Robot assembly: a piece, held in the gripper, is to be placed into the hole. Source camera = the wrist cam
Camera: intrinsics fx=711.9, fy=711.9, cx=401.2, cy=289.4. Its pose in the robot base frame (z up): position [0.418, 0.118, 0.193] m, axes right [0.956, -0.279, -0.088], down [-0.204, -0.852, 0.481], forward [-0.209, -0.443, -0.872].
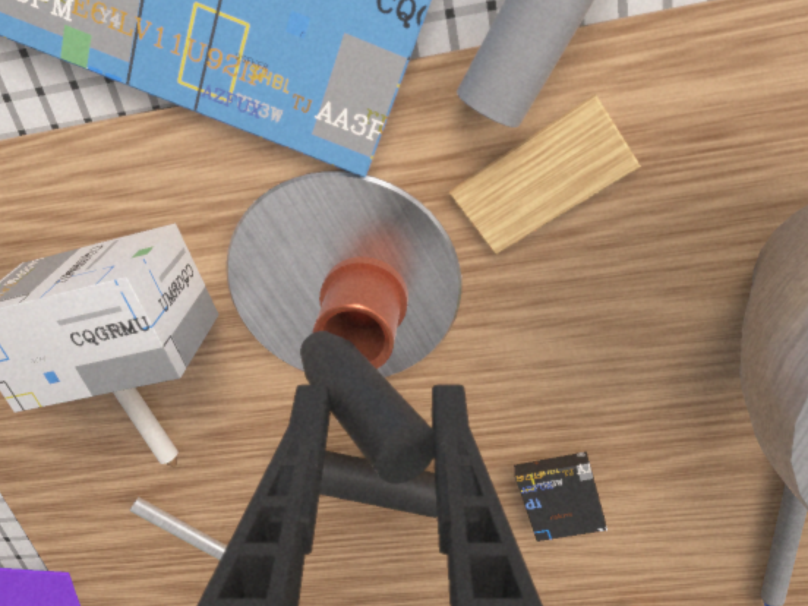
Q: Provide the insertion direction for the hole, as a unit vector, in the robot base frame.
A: [0.00, 0.00, -1.00]
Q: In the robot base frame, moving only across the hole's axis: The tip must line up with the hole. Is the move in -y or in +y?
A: -y
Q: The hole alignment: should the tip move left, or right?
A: Right
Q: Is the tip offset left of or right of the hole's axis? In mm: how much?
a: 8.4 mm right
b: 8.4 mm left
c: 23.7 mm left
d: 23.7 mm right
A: b
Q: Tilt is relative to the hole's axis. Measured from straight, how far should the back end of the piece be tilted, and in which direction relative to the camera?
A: 14°, away from the camera
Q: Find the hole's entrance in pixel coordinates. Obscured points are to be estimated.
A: (352, 340)
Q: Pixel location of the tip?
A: (318, 348)
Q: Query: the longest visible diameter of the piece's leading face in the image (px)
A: 39 px
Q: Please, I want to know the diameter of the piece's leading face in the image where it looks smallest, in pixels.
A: 31 px
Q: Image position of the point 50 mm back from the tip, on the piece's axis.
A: (406, 452)
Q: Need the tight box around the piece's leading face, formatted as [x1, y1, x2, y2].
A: [300, 330, 335, 365]
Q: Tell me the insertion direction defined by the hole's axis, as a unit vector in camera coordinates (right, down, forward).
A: [0.09, -0.48, 0.87]
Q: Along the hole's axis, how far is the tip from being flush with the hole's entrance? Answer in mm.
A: 6.1 mm
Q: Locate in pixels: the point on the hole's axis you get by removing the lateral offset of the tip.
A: (349, 353)
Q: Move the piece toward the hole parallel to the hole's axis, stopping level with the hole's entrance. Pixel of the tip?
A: (322, 336)
